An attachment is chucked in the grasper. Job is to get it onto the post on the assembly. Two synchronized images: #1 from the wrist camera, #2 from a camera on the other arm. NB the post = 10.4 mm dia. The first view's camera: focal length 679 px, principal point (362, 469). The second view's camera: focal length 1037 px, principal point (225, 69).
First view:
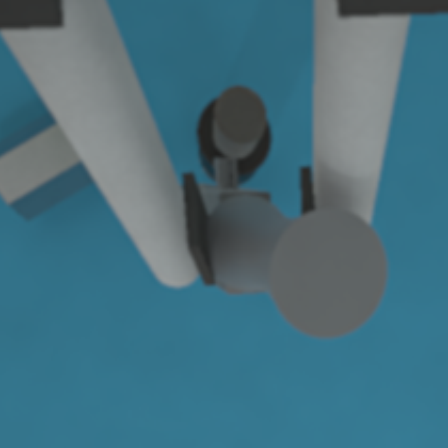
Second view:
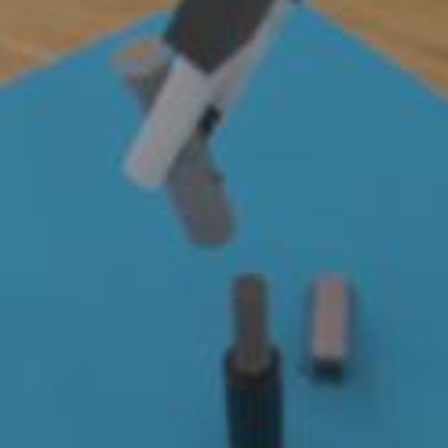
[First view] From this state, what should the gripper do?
Swing the attachment's top 12° left and 4° toward the top of the picture, pivoting on its lower end. Move the attachment 10 mm right and 20 mm toward the top of the picture. Then slide it straight on.

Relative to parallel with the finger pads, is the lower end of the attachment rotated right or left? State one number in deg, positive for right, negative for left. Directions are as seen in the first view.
-18
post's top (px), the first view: (241, 114)
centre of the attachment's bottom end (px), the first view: (196, 224)
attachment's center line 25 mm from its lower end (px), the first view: (226, 235)
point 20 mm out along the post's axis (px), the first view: (246, 96)
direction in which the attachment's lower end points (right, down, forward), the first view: [-0.41, -0.38, 0.83]
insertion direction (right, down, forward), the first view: [-0.21, -0.33, 0.92]
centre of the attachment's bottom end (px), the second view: (211, 227)
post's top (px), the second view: (248, 285)
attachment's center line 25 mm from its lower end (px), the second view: (190, 176)
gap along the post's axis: 2 mm
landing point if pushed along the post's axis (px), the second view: (211, 231)
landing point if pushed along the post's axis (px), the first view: (196, 224)

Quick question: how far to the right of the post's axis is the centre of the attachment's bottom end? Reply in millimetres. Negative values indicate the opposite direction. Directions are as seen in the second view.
-10

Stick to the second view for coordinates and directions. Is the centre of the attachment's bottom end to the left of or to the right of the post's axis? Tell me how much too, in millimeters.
10 mm left
